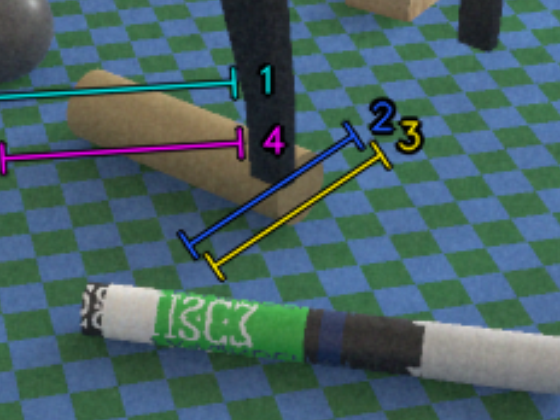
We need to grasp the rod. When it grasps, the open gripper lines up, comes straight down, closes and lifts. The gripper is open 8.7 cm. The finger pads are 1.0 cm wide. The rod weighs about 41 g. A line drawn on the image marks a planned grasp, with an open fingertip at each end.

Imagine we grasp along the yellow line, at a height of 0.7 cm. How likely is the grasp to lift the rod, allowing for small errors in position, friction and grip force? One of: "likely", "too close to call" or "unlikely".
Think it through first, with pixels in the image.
Open fingertips: (214, 266) and (380, 154)
Way in: clear.
The fingers overlap it by 1.8 cm from their tips.
Width at the pads: 2.4 cm
Once gripped, the pads press on it head-on.
Weight: about 41 g
Center of mass: (191, 144), 4.6 cm horizontally from the middle of where it's gripped
The pads can hold that.
Answer: likely
